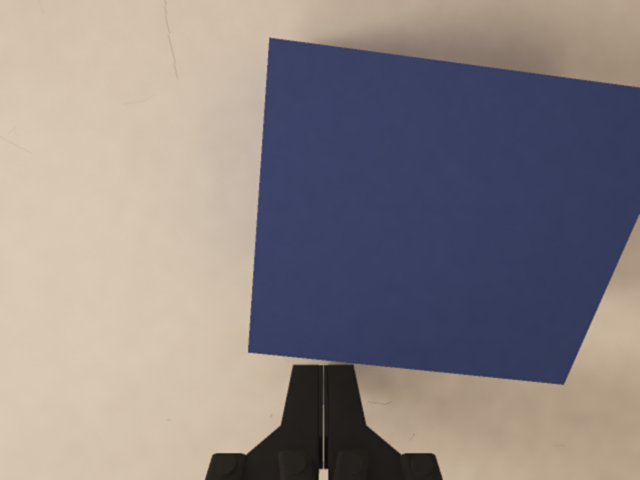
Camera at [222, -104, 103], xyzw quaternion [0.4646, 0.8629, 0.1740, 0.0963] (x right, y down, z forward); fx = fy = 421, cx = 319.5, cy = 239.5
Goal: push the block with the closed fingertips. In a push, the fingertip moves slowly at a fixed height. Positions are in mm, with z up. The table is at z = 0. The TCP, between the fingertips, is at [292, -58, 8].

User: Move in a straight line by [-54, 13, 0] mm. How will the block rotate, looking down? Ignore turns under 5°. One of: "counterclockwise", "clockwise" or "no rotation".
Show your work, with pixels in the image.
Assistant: The push goes from [323, 382] to [486, 262].
In the image, it goes mostly right.
The center of mass is at [418, 206]. Projected to the push's height, it's at [409, 192].
The push's line passes below the center of mass.
Pushing right, below the center of mass, turns it counterclockwise.
Answer: counterclockwise

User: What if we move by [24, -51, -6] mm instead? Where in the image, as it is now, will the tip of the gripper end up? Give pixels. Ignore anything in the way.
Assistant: [133, 347]

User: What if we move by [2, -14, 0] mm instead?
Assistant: [277, 362]
